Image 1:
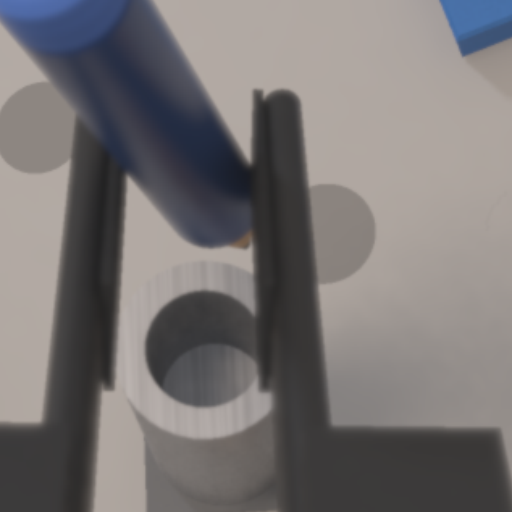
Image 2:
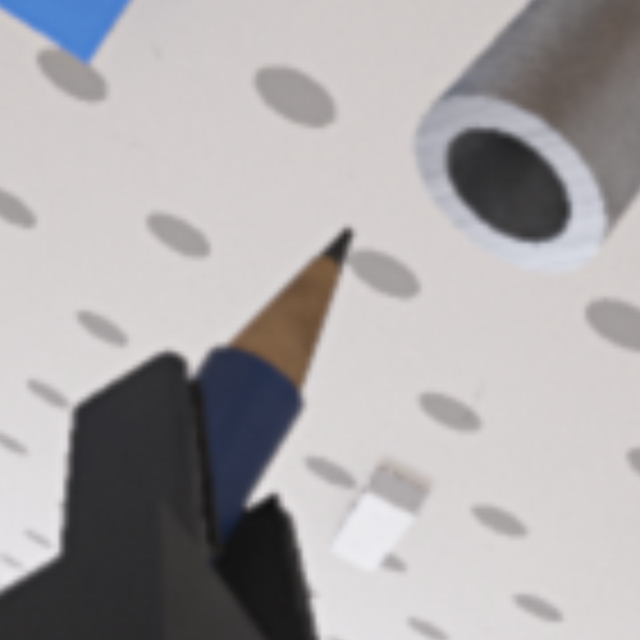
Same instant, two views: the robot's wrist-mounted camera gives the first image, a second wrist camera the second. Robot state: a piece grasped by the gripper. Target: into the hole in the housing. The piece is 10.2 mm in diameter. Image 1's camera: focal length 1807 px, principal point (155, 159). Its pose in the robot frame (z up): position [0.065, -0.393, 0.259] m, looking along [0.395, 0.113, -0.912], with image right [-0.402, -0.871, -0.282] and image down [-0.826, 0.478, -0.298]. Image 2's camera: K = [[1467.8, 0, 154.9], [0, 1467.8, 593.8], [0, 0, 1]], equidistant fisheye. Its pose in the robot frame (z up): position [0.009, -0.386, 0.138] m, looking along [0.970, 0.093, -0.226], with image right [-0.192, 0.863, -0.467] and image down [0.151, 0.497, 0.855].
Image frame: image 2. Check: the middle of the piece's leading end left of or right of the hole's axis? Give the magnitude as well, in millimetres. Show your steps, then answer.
Leading end at (349, 230), hole at (507, 186)
Gap along the axis ≈ 12.2 mm
Pushed straight in, it lands at (416, 156)
Its miss has a component of 88.0 px left
Scale that way ≈ 10.2 px/mm
Offset = 88.0 / 10.2 = 8.6 mm
Answer: Left, 8.6 mm
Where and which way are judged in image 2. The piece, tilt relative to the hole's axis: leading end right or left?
Left
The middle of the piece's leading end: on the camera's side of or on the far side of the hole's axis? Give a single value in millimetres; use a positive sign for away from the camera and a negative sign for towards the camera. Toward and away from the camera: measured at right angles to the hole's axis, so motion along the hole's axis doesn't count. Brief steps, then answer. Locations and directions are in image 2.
Image 2: leading end at (349, 230), hole at (507, 186)
Image 1: leading end at (245, 244), hole at (204, 348)
Let g be the gap along the axis, d the offset away from image 2's camera, and s the offset to the right in image 2
s ≈ -8.6 mm
In image 2 it looks 13.0 mm out along the axis: 0.77 g + 0.64 d + 0.02 s = 13.0
In image 1 it looks 10.3 mm out along the axis: 0.22 g + 0.95 d - 0.23 s = 10.3
Solving: g = 12.2 mm, d = 5.9 mm
Answer: +5.9
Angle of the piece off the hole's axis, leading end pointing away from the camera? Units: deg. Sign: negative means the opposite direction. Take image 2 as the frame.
-2
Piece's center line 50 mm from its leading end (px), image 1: (146, 105)
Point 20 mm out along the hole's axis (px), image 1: (195, 307)
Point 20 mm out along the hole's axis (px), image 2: (397, 317)
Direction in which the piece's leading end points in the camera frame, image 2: [0.50, -0.82, 0.27]
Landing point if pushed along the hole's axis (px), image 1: (248, 273)
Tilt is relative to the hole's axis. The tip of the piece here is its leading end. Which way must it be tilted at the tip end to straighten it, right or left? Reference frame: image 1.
left
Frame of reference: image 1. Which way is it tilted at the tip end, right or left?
right
